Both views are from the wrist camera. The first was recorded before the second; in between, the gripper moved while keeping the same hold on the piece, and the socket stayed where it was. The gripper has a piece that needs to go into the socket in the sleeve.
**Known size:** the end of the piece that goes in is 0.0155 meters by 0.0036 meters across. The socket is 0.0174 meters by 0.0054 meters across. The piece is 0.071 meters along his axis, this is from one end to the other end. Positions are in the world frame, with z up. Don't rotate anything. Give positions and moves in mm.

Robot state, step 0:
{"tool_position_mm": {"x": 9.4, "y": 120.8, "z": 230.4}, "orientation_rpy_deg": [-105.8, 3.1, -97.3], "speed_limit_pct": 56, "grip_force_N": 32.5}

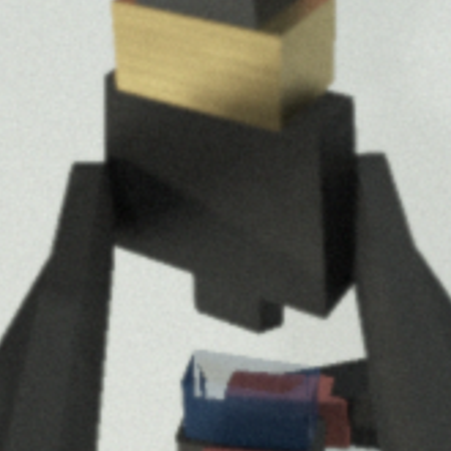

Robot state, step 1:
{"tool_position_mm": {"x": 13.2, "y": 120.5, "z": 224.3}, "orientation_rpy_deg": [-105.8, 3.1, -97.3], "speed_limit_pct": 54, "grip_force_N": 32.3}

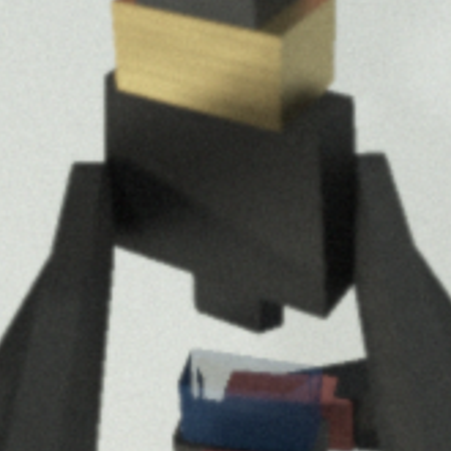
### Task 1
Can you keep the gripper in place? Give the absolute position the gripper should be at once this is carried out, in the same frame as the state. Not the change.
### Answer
{"x": 13.2, "y": 120.5, "z": 224.3}
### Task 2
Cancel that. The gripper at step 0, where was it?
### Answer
{"x": 9.4, "y": 120.8, "z": 230.4}
